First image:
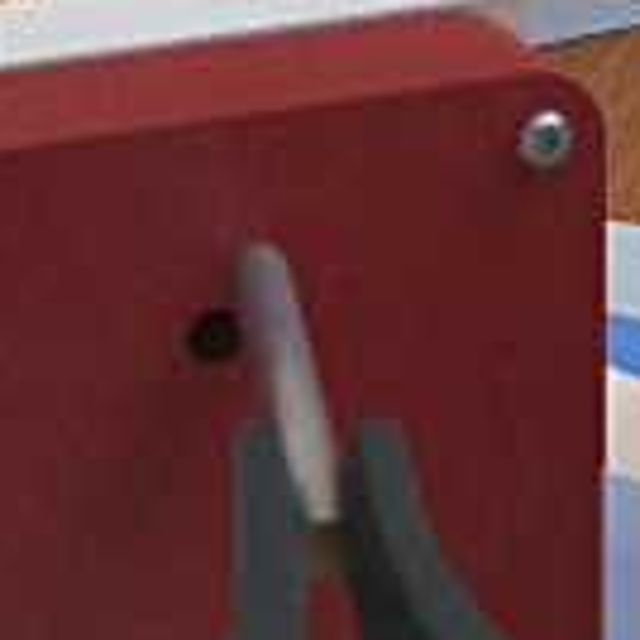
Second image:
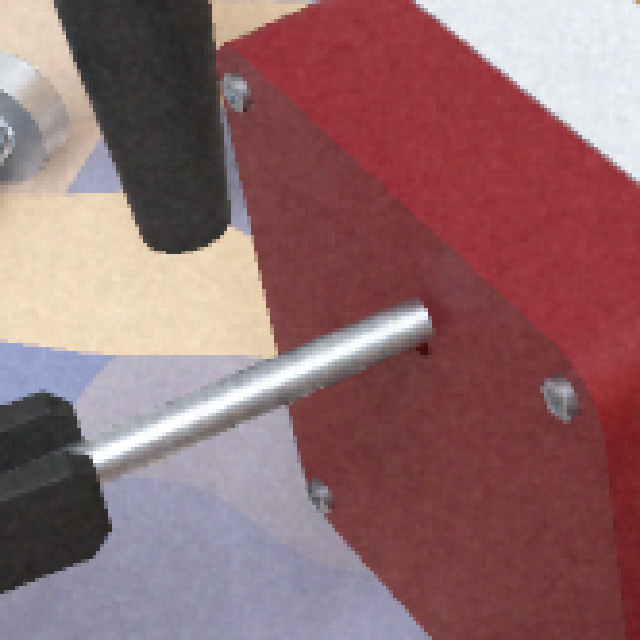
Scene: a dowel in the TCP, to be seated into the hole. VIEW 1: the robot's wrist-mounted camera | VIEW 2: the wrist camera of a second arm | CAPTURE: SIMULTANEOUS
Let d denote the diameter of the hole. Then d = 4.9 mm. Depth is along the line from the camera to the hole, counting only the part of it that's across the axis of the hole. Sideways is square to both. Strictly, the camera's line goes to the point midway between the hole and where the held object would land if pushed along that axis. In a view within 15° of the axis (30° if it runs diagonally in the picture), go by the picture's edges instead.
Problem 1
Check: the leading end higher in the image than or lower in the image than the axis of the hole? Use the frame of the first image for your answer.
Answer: Higher
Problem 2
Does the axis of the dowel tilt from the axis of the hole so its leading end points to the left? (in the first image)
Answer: No
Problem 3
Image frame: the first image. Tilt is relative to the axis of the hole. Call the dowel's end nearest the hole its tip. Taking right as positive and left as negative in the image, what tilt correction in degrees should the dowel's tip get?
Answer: -10.2°
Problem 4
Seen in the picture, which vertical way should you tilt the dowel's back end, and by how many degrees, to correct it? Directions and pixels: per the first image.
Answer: Up, 3.3°
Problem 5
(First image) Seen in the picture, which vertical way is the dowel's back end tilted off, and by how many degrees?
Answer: Down, 3.3°
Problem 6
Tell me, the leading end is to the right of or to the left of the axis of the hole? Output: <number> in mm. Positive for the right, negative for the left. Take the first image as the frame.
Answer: 3.2
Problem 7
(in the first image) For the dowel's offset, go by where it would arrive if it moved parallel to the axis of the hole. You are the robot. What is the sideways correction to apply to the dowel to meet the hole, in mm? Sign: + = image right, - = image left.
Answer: -3.2 mm
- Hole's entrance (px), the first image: (215, 336)
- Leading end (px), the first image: (258, 272)
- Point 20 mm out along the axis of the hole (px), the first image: (290, 450)
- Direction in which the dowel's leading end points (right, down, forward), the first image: [-0.03, -0.40, 0.91]
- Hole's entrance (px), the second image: (415, 334)
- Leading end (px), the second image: (424, 317)
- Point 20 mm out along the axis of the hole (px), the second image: (229, 438)
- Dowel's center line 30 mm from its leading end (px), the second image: (111, 453)
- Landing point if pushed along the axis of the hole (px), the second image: (429, 315)
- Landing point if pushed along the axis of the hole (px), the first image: (256, 269)
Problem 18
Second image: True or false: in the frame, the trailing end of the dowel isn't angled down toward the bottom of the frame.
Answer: True
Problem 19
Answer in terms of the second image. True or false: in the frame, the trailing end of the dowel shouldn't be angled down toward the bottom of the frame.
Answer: False
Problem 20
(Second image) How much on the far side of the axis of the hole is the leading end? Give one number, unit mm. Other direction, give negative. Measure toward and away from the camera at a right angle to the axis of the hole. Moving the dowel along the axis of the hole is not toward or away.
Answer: -6.1
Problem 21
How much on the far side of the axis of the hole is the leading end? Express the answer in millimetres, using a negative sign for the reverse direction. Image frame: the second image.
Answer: -6.1
